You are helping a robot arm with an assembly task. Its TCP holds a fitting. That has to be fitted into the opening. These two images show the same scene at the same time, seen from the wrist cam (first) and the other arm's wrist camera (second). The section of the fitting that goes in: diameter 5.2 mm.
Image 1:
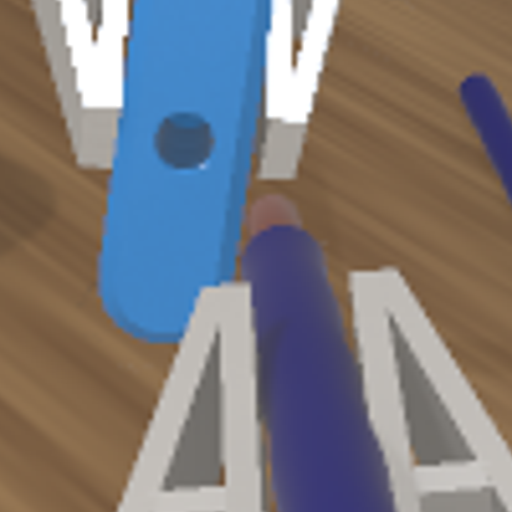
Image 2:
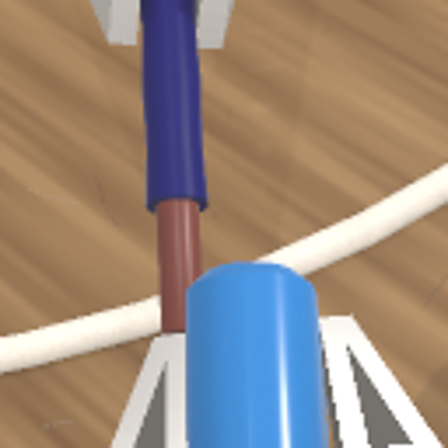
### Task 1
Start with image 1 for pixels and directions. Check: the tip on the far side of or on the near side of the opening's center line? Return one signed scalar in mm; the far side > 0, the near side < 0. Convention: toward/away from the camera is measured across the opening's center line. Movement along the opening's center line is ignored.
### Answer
+7.5
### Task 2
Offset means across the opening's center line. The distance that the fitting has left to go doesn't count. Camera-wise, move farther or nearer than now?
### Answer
Nearer
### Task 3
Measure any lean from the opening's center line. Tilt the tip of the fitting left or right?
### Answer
Right
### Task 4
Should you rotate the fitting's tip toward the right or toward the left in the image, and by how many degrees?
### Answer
Toward the right, 2°
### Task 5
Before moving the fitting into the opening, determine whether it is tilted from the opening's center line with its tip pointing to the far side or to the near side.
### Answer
far side
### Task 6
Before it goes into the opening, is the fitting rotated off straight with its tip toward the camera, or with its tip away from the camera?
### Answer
It's rotated with its tip away from the camera.
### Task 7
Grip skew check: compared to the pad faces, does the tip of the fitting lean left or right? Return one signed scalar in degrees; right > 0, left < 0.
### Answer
-2
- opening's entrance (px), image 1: [184, 142]
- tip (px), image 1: [272, 219]
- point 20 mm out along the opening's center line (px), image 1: [179, 203]
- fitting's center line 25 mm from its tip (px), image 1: [289, 296]
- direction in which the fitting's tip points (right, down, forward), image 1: [-0.05, -0.17, 0.98]
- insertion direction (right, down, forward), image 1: [-0.01, -0.22, 0.98]
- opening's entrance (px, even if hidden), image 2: [260, 319]
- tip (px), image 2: [183, 334]
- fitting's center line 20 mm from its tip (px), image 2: [175, 176]
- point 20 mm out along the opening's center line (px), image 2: [254, 157]
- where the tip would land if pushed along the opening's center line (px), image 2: [183, 339]
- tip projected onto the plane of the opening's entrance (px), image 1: [272, 217]
